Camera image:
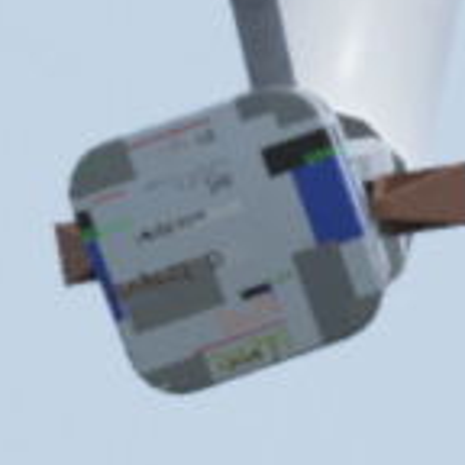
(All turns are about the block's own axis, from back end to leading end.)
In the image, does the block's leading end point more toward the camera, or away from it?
toward
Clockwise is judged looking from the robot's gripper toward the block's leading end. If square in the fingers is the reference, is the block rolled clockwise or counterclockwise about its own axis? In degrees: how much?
clockwise, 11°
